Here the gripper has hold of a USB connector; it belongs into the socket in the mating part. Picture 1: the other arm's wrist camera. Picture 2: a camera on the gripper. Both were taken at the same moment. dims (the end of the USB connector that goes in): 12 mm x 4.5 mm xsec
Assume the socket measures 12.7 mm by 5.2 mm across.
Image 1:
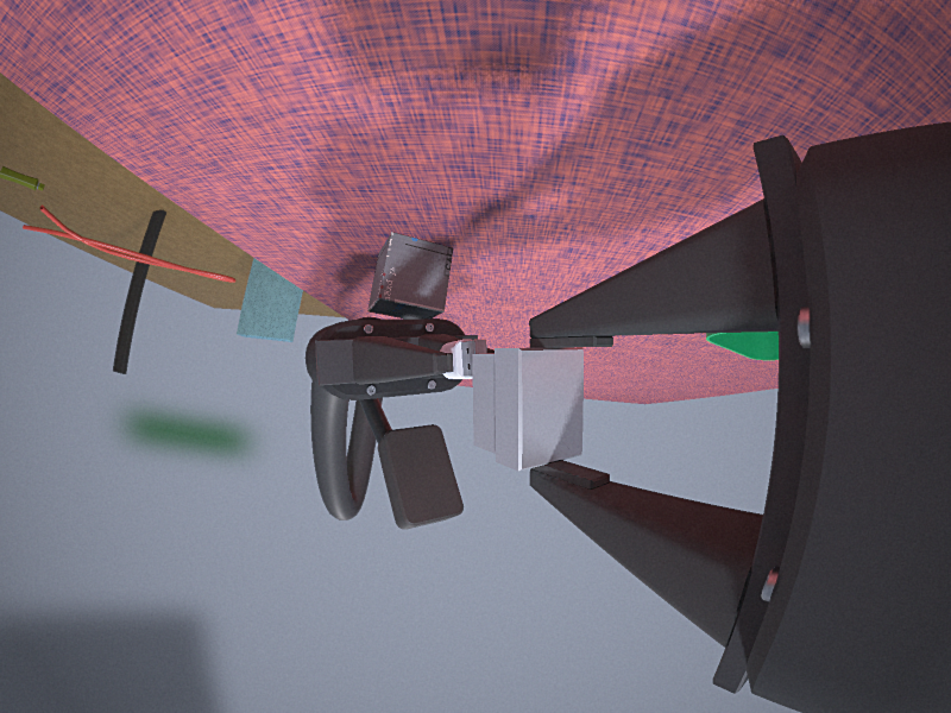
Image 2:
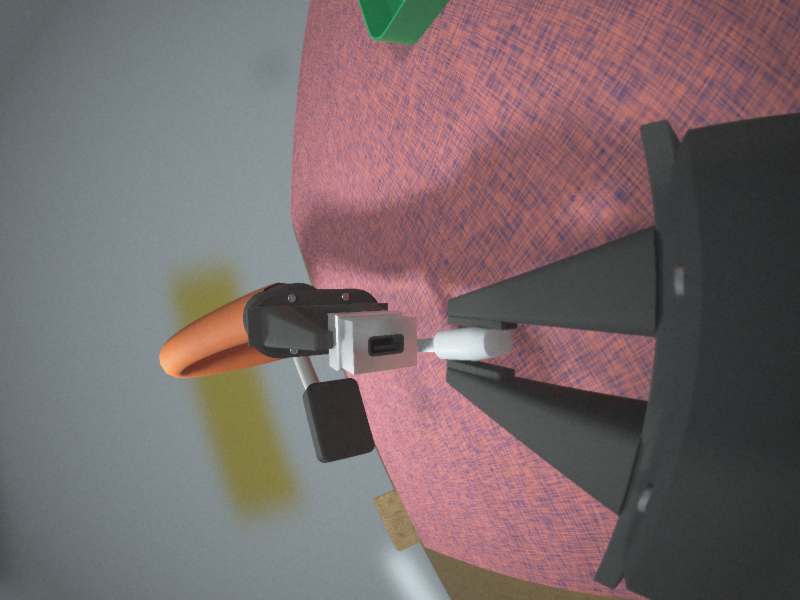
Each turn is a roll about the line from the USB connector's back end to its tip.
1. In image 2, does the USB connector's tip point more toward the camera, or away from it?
Away

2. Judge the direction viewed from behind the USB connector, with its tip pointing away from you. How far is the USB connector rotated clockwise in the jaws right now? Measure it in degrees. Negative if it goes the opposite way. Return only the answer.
0
